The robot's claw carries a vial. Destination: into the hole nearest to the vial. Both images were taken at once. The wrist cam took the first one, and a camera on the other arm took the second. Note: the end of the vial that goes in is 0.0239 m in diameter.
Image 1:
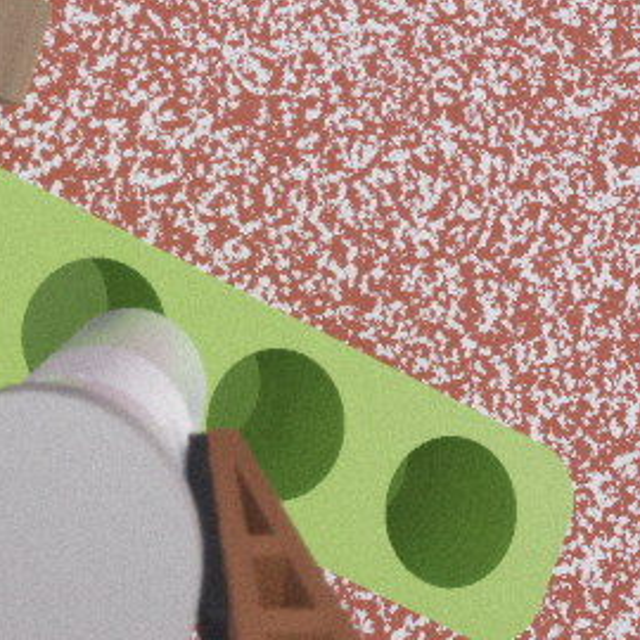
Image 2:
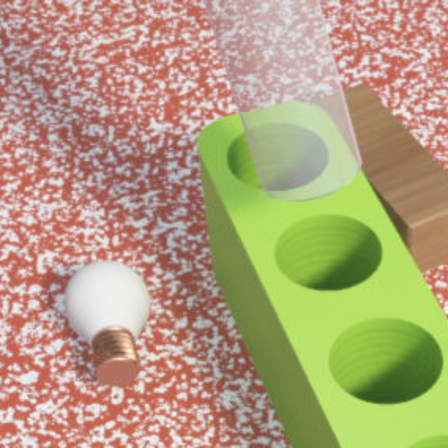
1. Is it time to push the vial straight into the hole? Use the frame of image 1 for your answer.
No. Tilt the vial's rear end 20° to the right, pivoting on its tip. Shift the vial 0.0042 m toward the top of the picture. Then push it straight in.
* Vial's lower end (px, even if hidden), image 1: (132,384)
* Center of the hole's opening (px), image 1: (95,333)
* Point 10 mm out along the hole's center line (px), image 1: (108,341)
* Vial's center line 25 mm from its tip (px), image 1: (117,410)
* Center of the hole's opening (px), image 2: (328,251)
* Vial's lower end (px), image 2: (313,178)
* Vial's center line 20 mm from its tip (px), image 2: (290,99)
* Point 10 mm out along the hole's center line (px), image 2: (327,222)
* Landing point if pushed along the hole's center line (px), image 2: (316,260)
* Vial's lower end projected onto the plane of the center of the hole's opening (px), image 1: (93,358)
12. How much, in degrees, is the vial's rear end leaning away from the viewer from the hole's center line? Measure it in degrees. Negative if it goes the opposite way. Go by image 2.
15
